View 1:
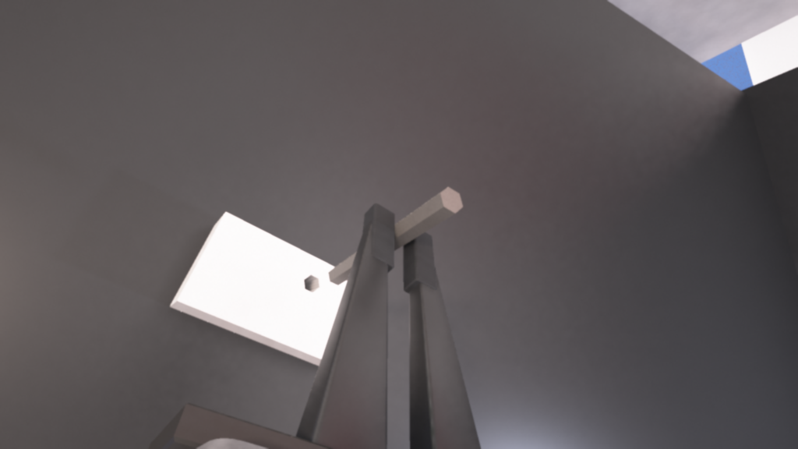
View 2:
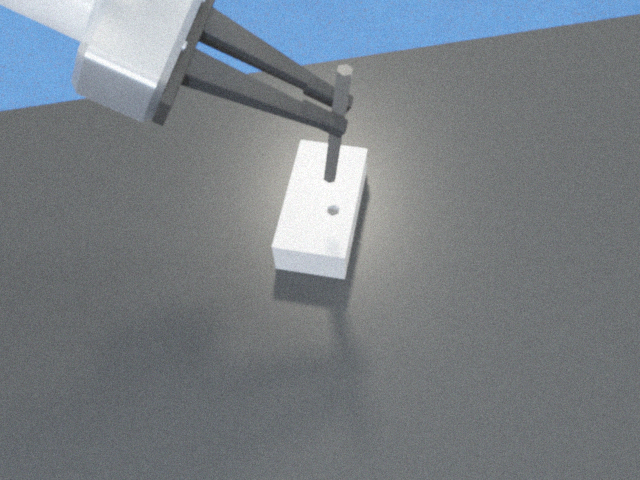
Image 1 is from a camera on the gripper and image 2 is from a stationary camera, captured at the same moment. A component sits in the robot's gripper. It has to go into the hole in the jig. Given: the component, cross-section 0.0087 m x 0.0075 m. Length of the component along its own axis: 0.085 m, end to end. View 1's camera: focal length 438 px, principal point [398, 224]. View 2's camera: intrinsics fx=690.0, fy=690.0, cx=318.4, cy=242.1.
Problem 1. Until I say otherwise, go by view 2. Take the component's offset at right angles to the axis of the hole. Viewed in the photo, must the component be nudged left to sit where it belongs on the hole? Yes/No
No
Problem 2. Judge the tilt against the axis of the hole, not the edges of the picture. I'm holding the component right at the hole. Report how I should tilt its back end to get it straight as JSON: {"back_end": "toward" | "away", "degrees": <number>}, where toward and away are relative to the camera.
{"back_end": "toward", "degrees": 2}
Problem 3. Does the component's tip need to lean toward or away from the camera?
It needs to lean away from the camera.
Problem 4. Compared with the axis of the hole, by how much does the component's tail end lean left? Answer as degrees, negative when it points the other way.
-6
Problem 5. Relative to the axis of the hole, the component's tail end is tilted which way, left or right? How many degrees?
6° right
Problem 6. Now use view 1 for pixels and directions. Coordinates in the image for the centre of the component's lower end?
[336, 276]
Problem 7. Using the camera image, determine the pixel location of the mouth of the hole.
[312, 283]
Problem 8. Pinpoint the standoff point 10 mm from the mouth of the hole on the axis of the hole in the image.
[319, 280]
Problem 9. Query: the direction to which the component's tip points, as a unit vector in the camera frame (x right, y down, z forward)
[-0.52, 0.36, 0.78]
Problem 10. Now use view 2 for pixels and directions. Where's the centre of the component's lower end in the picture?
[329, 178]
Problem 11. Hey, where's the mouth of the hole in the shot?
[333, 210]
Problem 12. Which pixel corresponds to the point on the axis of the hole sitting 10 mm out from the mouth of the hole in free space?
[332, 201]
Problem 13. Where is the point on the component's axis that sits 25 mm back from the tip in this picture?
[333, 150]
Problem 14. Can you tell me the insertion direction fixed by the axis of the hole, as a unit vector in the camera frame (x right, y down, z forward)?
[0.03, 0.52, 0.85]
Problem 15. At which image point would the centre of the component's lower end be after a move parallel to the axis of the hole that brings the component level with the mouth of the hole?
[330, 208]
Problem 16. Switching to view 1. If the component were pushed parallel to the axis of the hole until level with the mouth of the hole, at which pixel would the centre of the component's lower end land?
[309, 286]
